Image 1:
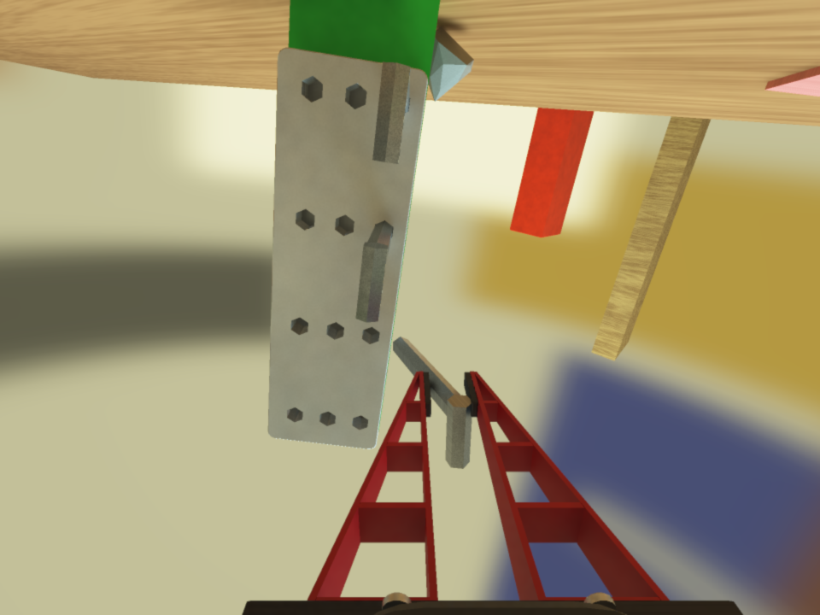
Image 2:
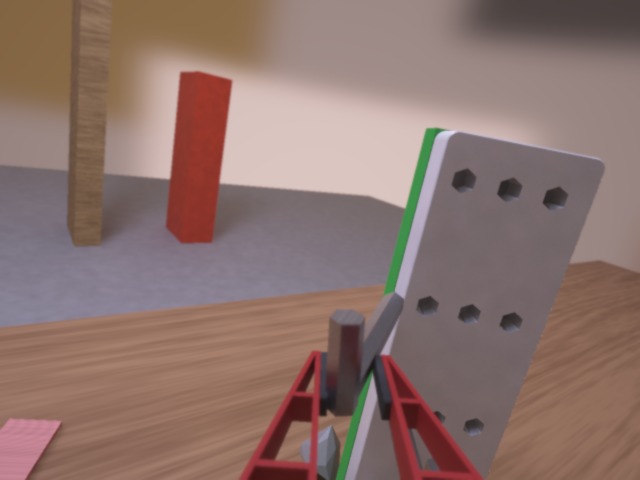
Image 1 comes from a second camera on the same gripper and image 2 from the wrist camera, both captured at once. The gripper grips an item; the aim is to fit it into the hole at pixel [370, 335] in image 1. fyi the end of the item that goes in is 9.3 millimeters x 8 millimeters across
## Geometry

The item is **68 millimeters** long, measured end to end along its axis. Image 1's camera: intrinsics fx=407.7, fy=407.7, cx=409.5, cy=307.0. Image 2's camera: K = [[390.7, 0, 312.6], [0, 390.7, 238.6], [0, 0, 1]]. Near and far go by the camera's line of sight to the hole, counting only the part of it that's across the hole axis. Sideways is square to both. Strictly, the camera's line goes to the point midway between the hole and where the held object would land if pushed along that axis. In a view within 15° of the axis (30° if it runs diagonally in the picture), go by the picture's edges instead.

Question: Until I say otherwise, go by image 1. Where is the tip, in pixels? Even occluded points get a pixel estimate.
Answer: (400, 344)
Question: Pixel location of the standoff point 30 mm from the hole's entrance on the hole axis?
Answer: (364, 364)
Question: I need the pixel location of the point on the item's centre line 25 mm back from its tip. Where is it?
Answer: (419, 366)
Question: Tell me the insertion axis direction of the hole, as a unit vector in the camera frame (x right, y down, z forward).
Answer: [0.00, -0.36, 0.93]
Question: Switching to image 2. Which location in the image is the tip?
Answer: (394, 301)
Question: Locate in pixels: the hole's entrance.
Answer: (427, 306)
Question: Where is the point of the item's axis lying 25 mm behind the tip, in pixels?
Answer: (378, 328)
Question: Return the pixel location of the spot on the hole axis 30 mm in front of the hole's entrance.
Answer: (448, 343)
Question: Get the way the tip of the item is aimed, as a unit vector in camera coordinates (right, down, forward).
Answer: [0.40, -0.24, 0.88]
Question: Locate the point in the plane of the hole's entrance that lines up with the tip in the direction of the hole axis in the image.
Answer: (392, 297)
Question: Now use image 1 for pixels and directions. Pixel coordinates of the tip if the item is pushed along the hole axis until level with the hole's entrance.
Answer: (400, 341)
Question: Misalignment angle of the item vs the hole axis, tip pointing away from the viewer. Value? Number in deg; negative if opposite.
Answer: 4
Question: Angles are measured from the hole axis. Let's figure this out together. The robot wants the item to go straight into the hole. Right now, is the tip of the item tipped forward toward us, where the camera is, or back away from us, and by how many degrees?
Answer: Back away from us, 4 degrees.
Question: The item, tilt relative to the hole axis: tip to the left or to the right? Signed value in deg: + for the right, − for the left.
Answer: -21
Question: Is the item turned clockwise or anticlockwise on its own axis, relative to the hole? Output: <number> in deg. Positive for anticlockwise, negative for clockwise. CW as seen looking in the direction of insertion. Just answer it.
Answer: 8
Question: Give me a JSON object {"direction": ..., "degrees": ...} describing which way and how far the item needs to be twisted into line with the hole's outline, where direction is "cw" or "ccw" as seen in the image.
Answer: {"direction": "cw", "degrees": 8}
